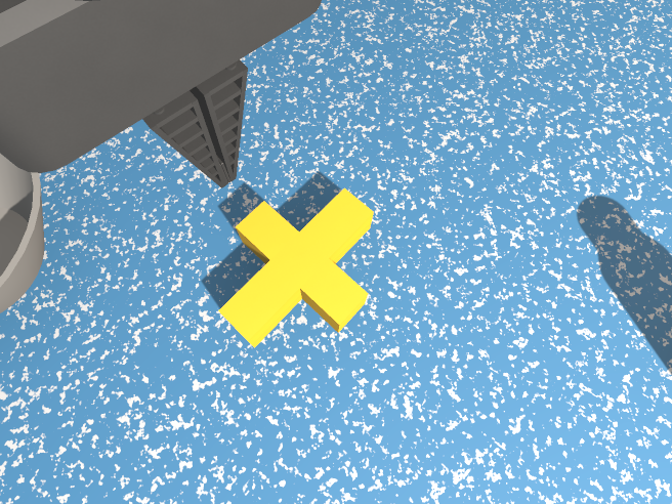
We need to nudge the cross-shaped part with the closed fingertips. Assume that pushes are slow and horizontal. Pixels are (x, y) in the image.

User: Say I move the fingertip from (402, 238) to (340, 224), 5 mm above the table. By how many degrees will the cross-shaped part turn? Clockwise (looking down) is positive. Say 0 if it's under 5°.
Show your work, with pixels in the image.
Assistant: In the image, it goes mostly left.
The center of mass is at (300, 265). Projected to the push's height, it's at (301, 269).
The push's line passes above the center of mass.
Pushing left, above the center of mass, turns it counterclockwise.
Answer: -23
